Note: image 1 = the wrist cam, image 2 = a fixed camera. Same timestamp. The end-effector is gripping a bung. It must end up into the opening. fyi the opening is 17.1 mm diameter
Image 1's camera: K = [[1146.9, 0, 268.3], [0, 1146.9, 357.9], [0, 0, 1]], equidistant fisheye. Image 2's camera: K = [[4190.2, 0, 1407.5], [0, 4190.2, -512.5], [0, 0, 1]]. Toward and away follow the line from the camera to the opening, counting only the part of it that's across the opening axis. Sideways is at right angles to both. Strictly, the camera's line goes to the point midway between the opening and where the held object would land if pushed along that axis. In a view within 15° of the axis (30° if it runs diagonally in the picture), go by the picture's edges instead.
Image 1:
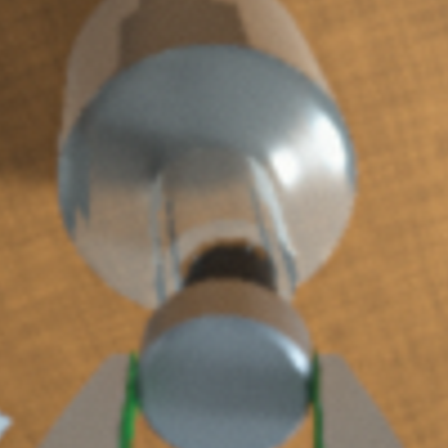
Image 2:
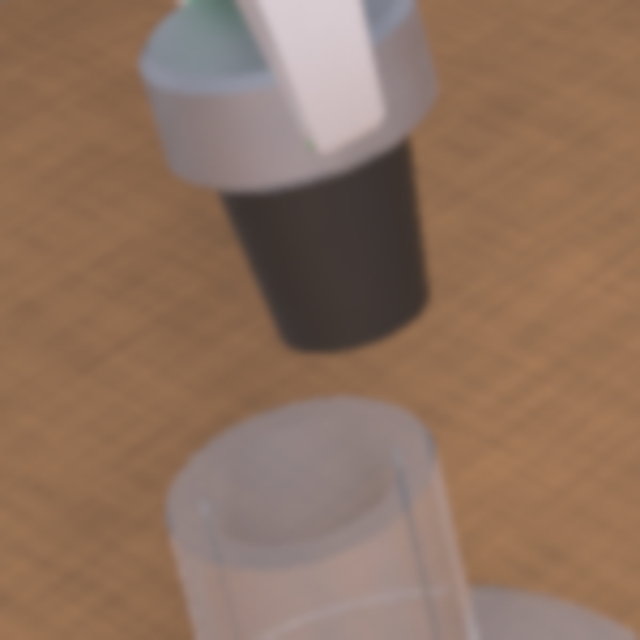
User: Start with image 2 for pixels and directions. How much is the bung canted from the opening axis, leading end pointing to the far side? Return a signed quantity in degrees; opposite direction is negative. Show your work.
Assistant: Leading end at (354, 312)
10 mm back along its center line: (327, 213)
If it were straight, that would be at (333, 219)
The difference has a component of 7.6 px to the far side
At about 6.28 px/mm, that's 7.6 / 6.28 = 1.2 mm
Its tail end leans asin(1.2 / 10) = 7° that way, so its leading end points to the near side
So: -7

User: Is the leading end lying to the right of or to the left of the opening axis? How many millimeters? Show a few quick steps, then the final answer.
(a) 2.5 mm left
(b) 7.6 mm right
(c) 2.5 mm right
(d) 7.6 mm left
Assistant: Leading end at (354, 312), opening at (301, 481)
Gap along the axis ≈ 14.0 mm
Pushed straight in, it lands at (383, 439)
Its miss has a component of 89.9 px right
Scale that way ≈ 11.76 px/mm
Offset = 89.9 / 11.76 = 7.6 mm
So: b

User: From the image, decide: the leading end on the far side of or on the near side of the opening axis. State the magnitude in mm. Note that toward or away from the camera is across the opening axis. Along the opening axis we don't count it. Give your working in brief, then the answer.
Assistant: Image 2: leading end at (354, 312), opening at (301, 481)
Image 1: leading end at (229, 282), opening at (226, 282)
Let g be the gap along the axis, d the offset away from image 2's camera, and s the offset to the right in image 2
s ≈ 7.6 mm
In image 2 it looks 12.8 mm out along the axis: 0.81 g + 0.59 d - 0.01 s = 12.8
In image 1 it looks 0.5 mm across the axis (right is positive): -0.92 d + 0.38 s = 0.5
Solving: g = 14.0 mm, d = 2.6 mm
So: Far side, 2.6 mm

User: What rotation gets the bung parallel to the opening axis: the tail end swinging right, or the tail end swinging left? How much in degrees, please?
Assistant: Right, 2 degrees
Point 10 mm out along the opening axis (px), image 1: (232, 314)
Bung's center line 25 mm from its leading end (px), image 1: (224, 377)
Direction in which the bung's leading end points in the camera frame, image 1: [0.00, -0.56, 0.83]
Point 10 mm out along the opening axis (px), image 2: (279, 390)
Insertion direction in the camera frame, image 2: [0.08, 0.90, 0.43]
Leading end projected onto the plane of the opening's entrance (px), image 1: (221, 239)

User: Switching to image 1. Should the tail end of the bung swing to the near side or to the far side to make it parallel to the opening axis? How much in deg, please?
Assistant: Far side, 1 degree
